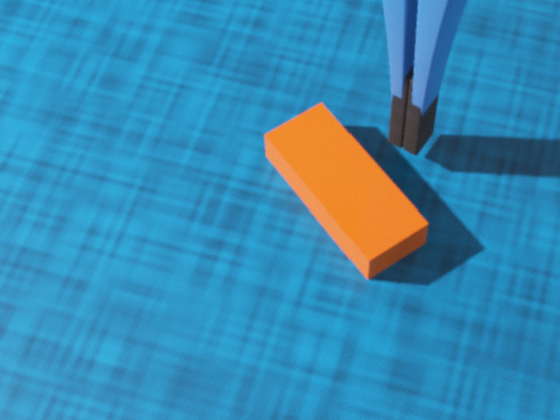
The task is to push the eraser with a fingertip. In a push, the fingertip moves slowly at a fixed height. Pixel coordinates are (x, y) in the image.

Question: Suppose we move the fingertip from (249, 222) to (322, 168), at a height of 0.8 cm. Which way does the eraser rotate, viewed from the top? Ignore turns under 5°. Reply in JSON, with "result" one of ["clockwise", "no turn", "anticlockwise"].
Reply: {"result": "clockwise"}
